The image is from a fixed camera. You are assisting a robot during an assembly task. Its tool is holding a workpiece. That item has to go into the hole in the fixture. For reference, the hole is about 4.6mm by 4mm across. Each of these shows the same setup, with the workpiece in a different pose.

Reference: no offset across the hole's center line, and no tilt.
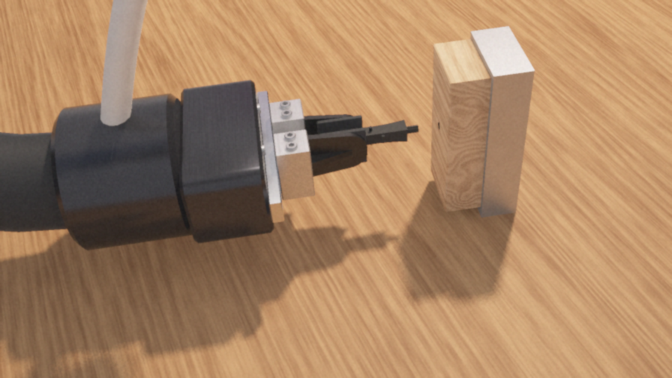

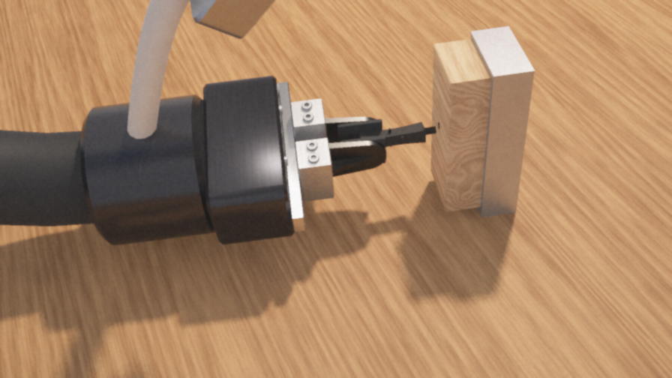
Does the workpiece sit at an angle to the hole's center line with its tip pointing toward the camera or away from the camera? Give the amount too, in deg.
Away, 2.3°
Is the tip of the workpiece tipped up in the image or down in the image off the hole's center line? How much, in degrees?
Up, 1.2°
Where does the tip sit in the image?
x=435, y=130
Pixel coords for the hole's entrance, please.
x=438, y=125

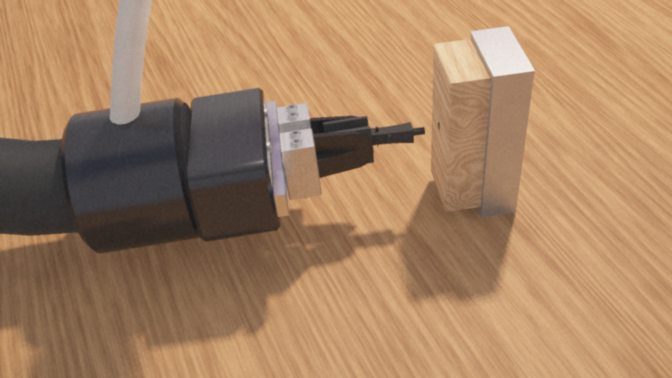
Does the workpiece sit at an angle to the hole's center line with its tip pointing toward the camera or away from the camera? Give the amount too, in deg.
Toward, 1.2°
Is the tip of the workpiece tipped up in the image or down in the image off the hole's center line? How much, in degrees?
Down, 1.8°
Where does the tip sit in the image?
x=424, y=131
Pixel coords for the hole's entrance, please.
x=438, y=125

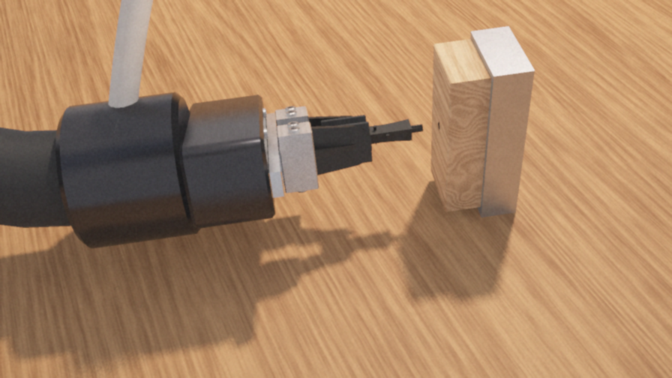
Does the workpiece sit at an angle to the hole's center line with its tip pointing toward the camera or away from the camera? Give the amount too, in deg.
Toward, 0.3°
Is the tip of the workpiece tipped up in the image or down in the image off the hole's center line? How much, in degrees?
Down, 0.2°
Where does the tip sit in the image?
x=422, y=128
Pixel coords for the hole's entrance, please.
x=438, y=125

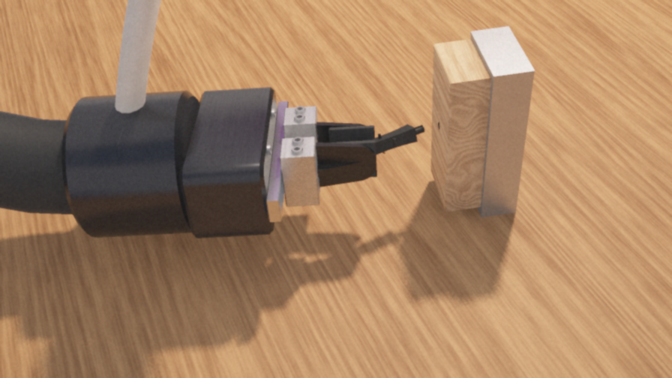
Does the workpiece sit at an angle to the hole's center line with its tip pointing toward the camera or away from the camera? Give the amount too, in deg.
Away, 14.3°
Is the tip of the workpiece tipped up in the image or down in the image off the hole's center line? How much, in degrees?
Up, 10.7°
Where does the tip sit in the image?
x=423, y=129
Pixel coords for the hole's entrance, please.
x=438, y=125

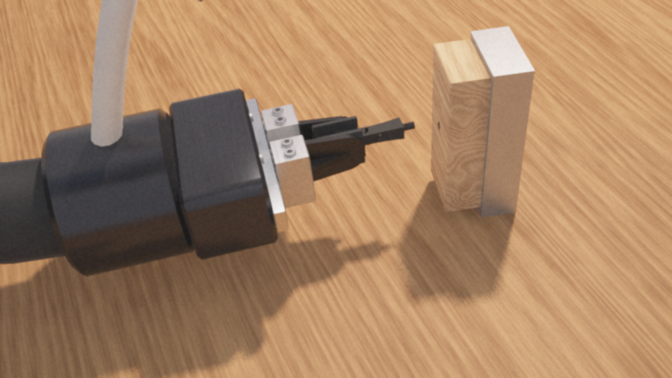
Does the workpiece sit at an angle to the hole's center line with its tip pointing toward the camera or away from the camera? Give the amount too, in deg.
Away, 2.9°
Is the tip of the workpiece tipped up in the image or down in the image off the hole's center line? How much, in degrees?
Up, 4.4°
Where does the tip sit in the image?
x=414, y=125
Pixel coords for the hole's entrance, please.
x=438, y=125

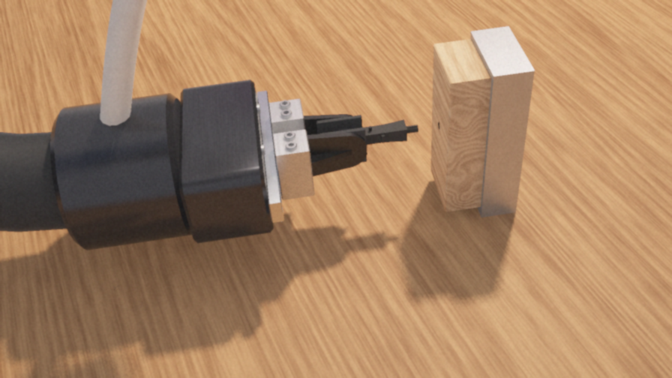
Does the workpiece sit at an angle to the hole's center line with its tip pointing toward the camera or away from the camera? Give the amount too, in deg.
0.0°
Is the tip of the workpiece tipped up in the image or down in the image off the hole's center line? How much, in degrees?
0.0°
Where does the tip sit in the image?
x=417, y=128
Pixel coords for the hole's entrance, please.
x=438, y=125

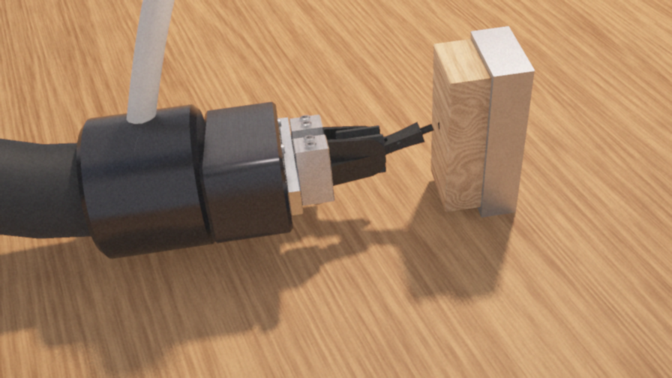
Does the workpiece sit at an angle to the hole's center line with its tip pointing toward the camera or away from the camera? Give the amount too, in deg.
Toward, 12.6°
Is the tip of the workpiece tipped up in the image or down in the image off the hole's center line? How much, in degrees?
Up, 13.3°
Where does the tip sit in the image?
x=432, y=127
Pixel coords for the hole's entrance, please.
x=438, y=125
